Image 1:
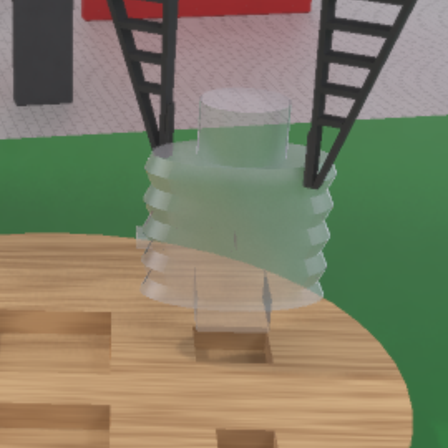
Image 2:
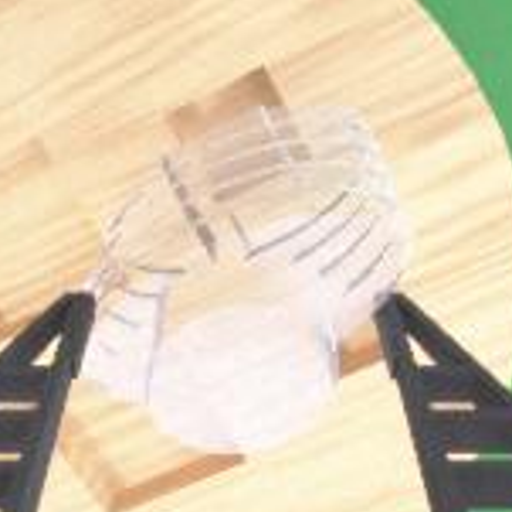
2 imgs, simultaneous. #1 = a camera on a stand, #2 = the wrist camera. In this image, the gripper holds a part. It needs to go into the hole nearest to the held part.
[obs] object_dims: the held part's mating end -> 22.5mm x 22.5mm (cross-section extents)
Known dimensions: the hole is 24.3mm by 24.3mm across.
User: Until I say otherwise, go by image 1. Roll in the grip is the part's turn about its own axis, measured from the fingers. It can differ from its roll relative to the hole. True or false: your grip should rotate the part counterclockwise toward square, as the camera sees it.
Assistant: False

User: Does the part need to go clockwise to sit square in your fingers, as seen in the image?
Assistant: Yes

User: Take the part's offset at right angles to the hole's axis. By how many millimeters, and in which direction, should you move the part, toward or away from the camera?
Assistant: 2.8 mm away from the camera

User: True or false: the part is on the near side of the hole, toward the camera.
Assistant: True

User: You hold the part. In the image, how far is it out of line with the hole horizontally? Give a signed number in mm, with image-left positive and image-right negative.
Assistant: +1.3 mm

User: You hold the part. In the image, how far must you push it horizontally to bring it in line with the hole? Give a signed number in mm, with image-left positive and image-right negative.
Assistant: -1.3 mm
